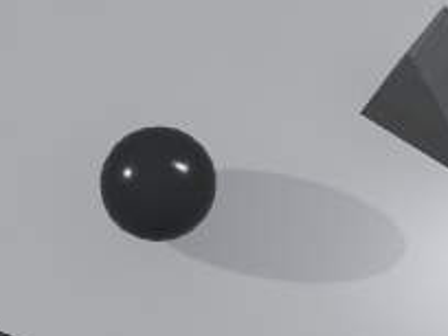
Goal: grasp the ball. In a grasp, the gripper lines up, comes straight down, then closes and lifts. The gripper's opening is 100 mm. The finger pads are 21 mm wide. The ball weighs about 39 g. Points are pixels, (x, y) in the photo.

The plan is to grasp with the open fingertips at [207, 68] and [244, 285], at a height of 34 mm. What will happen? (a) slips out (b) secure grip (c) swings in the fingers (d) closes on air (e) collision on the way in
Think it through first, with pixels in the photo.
Way in: clear.
The fingers overlap it by 9 mm from their tips.
They meet a corner or a slope.
That's too steep for friction to hold.
Answer: a
